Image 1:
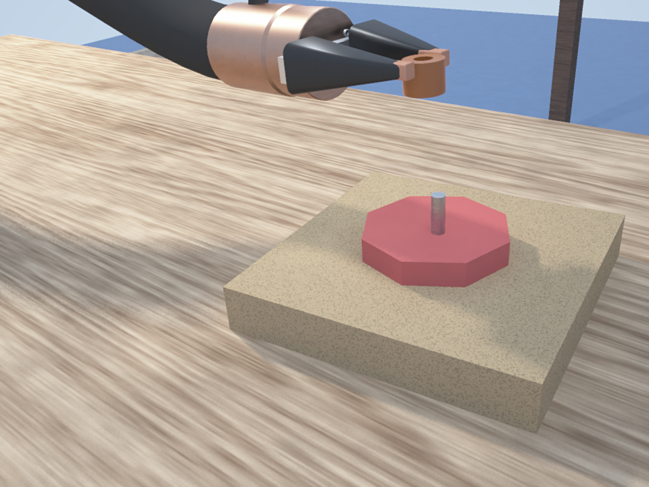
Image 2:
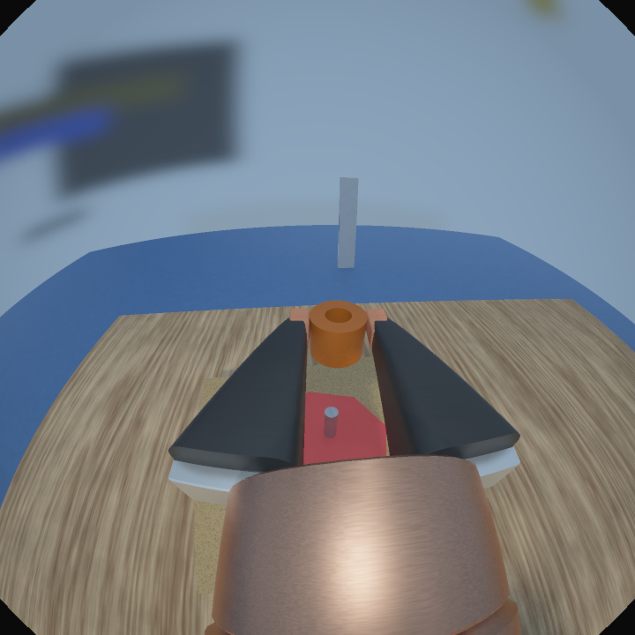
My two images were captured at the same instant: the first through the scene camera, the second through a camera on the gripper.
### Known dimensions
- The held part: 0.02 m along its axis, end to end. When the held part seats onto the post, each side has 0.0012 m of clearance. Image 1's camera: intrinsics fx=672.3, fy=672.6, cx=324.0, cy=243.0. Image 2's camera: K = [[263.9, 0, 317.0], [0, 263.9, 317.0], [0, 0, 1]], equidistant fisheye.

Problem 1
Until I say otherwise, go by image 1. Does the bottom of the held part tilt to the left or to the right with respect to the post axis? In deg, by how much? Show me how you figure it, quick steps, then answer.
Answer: Bottom at (424, 92)
10 mm back along its center line: (423, 75)
If it were straight, that would be at (424, 75)
The difference has a component of 0.6 px to the left
At about 1.76 px/mm, that's 0.6 / 1.76 = 0.3 mm
Its top leans asin(0.3 / 10) = 2° that way, so its bottom points to the right
Final answer: right, 2 deg
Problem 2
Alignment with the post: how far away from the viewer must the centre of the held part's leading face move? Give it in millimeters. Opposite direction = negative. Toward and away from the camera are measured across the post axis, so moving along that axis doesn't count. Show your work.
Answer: Image 1: bottom at (424, 92), post at (438, 194)
Image 2: bottom at (336, 349), post at (331, 412)
Let g be the gap along the axis, d the offset away from image 1's camera, and s the offset to the right in image 1
s ≈ -8.9 mm
In image 1 it looks 59.2 mm out along the axis: 0.91 g + 0.42 d = 59.2
In image 2 it looks 29.0 mm out along the axis: 0.61 g - 0.53 d + 0.59 s = 29.0
Solving: g = 62.0 mm, d = 6.7 mm
Final answer: -6.7
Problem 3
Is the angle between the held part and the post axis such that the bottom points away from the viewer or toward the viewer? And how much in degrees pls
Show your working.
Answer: Bottom at (424, 92)
10 mm back along its center line: (423, 75)
If it were straight, that would be at (424, 75)
The difference has a component of 0.1 px away from the viewer
At about 0.47 px/mm, that's 0.1 / 0.47 = 0.2 mm
Its top leans asin(0.2 / 10) = 1° that way, so its bottom points toward the viewer
Final answer: toward, 1 deg
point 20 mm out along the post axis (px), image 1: (438, 164)
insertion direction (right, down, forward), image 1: [0.07, 0.87, 0.48]
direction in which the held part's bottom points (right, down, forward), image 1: [0.10, 0.89, 0.45]
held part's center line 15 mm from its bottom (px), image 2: (337, 323)
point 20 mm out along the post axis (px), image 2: (332, 392)
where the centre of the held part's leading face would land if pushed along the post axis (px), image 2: (331, 426)
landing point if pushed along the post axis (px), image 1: (423, 189)
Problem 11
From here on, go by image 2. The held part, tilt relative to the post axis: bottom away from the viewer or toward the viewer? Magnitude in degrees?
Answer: away, 3 deg
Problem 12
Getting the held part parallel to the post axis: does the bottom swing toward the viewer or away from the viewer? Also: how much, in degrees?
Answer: toward, 3 deg
